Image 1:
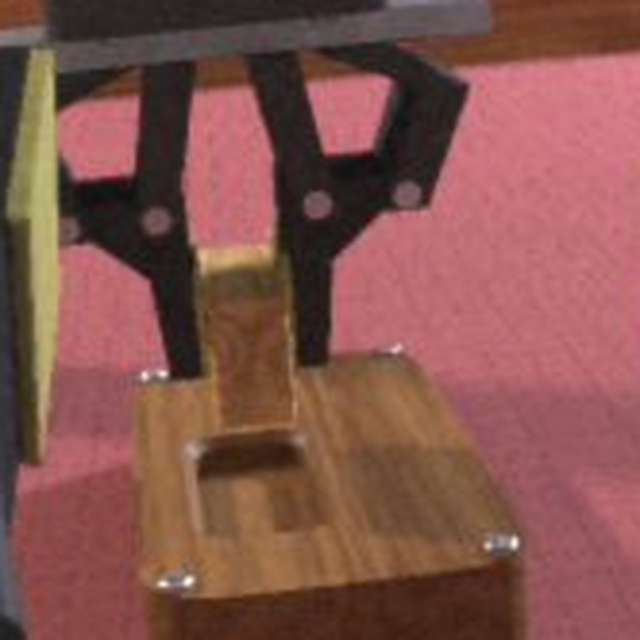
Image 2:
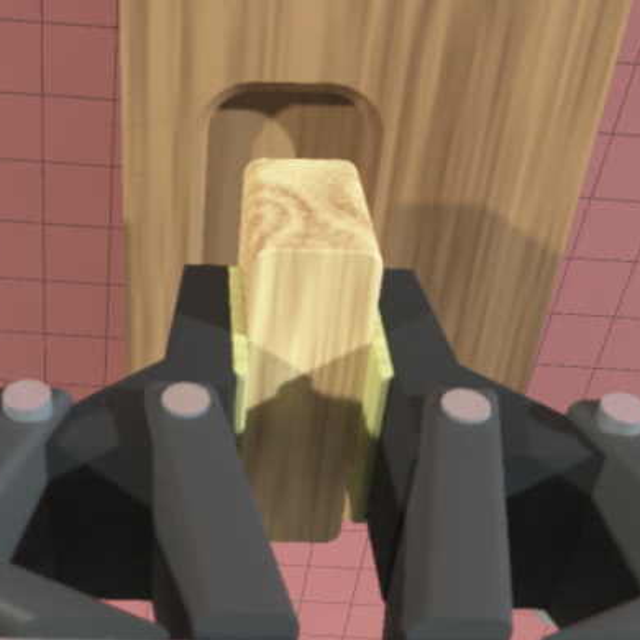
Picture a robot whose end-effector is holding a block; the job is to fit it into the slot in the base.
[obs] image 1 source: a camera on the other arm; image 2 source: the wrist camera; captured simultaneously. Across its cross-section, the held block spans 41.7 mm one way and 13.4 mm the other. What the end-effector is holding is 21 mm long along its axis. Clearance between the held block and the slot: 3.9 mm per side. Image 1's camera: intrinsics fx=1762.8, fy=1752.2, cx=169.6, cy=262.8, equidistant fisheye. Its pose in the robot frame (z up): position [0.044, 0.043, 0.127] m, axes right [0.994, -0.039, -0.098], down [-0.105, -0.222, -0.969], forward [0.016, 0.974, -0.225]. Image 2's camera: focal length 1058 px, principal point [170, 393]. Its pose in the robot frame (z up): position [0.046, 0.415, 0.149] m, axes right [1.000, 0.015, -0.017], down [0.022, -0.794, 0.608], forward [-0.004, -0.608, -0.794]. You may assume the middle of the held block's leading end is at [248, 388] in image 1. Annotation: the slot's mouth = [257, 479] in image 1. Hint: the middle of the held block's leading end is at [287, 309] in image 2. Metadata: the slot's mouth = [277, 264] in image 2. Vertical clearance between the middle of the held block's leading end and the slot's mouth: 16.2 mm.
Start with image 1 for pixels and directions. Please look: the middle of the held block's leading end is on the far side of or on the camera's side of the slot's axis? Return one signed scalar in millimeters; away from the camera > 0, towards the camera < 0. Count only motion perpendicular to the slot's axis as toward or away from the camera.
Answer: 3
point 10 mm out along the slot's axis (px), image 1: [252, 426]
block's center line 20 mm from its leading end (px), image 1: [238, 279]
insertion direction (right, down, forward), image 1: [0.10, 0.97, 0.22]
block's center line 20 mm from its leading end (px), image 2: [299, 404]
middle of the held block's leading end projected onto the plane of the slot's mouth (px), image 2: [279, 246]
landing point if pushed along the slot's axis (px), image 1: [256, 473]

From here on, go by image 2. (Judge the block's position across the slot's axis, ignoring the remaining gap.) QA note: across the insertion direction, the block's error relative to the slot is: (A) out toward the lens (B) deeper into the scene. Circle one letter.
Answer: A

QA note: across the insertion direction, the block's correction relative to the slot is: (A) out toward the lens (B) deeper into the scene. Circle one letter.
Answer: B
